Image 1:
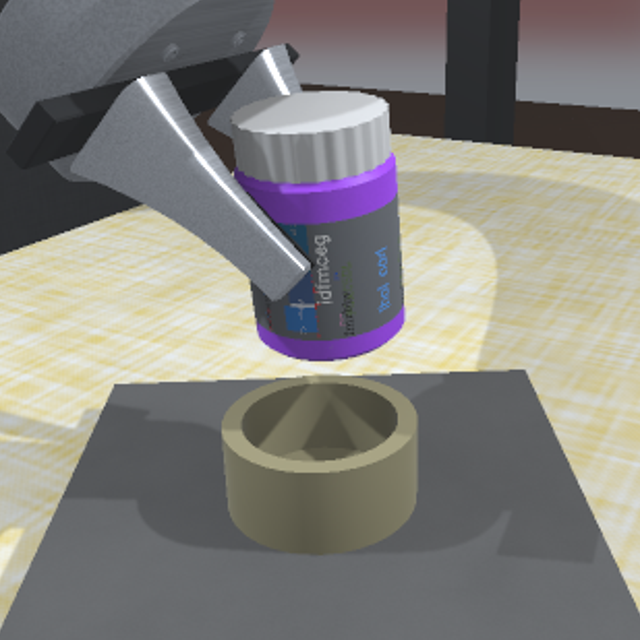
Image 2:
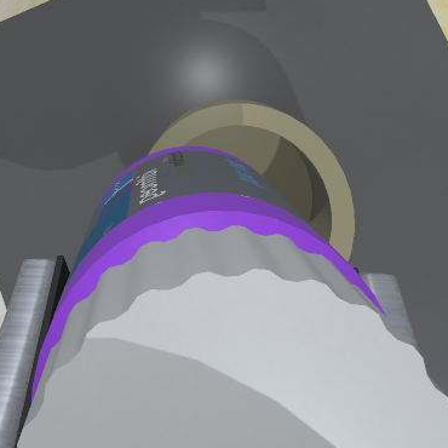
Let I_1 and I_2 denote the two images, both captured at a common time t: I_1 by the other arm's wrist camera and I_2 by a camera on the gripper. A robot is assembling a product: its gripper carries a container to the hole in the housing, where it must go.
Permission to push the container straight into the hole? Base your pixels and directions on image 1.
Not yet. Tilt the container's rear end 4° right and 5° to the far side, pivoting on its leading end. Shift the container 4.2 mm left and 11.2 mm to the near side. Then push it straight in.
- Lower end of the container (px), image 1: (331, 326)
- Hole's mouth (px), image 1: (320, 418)
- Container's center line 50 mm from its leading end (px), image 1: (314, 157)
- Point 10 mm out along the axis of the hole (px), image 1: (318, 387)
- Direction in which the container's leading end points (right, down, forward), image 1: [0.06, 0.88, 0.47]
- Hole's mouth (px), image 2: (241, 215)
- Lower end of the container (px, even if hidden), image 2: (189, 249)
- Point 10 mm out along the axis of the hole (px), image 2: (244, 227)
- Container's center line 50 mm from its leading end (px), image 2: (224, 417)
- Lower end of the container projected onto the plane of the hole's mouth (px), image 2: (192, 217)
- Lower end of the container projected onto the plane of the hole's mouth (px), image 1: (334, 399)
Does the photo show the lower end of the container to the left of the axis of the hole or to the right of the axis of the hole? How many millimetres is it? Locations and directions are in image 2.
Left, 12.0 mm
